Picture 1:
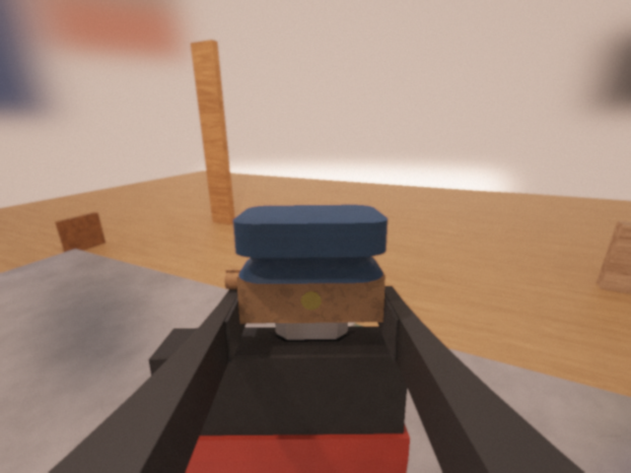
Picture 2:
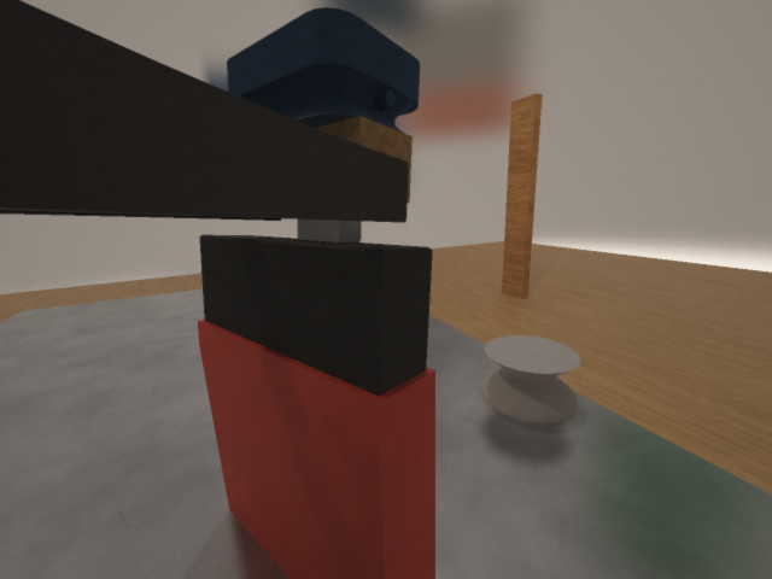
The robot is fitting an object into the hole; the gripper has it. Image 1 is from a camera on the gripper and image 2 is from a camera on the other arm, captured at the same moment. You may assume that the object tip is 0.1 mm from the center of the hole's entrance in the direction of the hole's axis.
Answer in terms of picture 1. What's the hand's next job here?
It's lined up and straight, so guide it straight in.
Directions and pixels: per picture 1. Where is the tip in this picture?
(311, 336)
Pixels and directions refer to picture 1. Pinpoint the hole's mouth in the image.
(311, 336)
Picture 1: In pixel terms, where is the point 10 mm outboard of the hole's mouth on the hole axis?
(311, 316)
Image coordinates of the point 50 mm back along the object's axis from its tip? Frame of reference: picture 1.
(310, 227)
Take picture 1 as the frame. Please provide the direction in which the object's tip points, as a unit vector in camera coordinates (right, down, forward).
[0.01, 0.97, 0.25]
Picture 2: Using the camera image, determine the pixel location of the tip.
(322, 240)
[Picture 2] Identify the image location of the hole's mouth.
(322, 241)
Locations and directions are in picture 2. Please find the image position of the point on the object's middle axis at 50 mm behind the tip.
(322, 87)
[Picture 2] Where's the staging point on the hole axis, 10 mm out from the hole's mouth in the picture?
(322, 212)
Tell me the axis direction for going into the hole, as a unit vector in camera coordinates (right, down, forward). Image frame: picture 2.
[-0.03, 0.99, 0.17]
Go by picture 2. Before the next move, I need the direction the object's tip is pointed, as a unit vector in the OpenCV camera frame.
[-0.03, 0.99, 0.17]
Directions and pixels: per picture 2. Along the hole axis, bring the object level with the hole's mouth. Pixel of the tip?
(322, 241)
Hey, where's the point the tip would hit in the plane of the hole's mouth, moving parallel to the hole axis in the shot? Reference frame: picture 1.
(311, 336)
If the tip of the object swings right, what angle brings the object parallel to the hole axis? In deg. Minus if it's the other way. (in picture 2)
0
